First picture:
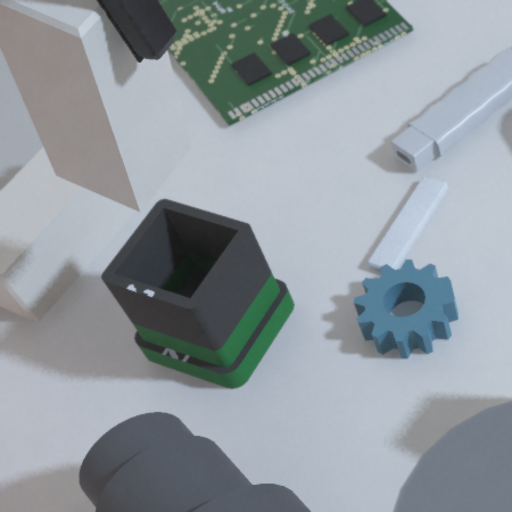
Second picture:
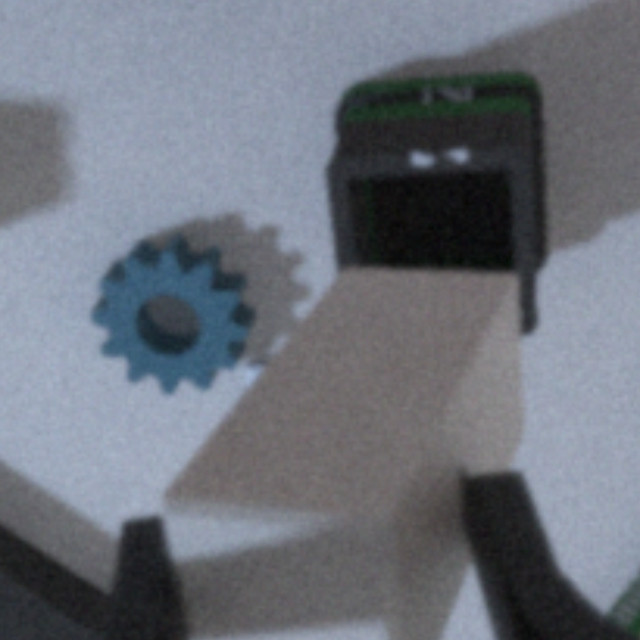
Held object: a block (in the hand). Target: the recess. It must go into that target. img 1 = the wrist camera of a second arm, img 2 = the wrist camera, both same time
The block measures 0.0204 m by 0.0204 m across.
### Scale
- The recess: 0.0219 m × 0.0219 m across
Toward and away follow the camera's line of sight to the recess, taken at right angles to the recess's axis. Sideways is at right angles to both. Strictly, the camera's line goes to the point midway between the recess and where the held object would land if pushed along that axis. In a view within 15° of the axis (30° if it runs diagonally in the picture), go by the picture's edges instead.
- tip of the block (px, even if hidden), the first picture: [125, 163]
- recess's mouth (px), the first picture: [176, 251]
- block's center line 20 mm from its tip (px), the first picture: [104, 99]
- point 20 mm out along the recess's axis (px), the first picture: [144, 194]
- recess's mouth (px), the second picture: [433, 249]
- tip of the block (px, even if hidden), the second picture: [437, 346]
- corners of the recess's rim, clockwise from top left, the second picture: [346, 178], [510, 168], [517, 318], [361, 325]
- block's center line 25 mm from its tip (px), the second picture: [374, 456]
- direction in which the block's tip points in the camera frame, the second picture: [0.31, -0.45, 0.84]
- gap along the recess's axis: 28.0 mm
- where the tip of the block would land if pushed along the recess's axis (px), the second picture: [448, 257]
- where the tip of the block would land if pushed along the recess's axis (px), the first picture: [172, 245]

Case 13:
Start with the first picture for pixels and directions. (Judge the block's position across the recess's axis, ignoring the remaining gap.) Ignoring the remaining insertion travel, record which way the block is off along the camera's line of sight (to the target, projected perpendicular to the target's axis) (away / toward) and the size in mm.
Away, 2.3 mm

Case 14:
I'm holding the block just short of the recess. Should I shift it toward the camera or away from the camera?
I should shift it toward the camera.

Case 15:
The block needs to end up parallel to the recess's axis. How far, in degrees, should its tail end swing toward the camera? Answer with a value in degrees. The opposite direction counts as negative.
-9

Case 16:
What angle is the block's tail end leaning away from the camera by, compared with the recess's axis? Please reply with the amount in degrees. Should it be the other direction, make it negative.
-9

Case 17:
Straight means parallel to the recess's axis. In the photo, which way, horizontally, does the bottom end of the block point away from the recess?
Left

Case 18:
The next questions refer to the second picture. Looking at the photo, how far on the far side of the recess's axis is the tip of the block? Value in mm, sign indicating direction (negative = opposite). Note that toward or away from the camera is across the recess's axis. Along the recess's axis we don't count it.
0.8

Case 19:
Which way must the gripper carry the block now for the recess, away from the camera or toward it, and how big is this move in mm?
Toward the camera, 0.8 mm.
